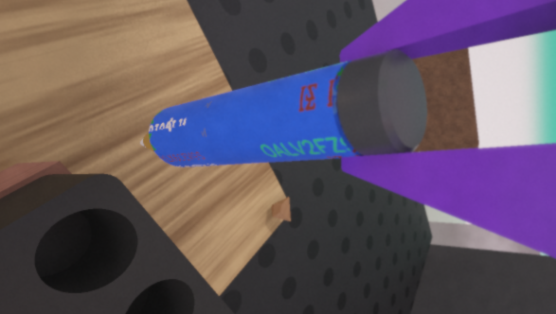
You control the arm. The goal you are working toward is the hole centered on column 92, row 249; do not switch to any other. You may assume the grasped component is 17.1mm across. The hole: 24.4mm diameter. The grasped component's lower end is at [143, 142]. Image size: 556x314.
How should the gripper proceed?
Swing the grasped component's back end 5° away from the viewer, pivoting on its leading end. Shift the grasped component 33.4 mm toward the bottom of the picture and 6.6 mm toward the viewer. Then push it straight in.
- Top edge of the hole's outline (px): [98, 208]
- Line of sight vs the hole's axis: 24°
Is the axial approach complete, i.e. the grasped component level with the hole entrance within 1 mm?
No
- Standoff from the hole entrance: 6.2 mm
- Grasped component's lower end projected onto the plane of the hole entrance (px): [132, 143]
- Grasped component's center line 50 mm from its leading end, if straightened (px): [257, 133]
